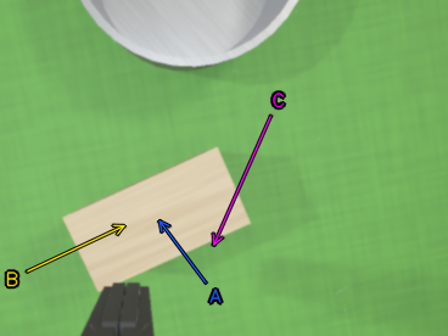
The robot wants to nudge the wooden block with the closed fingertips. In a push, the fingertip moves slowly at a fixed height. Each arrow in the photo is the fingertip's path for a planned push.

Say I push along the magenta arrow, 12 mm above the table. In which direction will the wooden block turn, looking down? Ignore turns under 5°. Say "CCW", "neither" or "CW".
CW
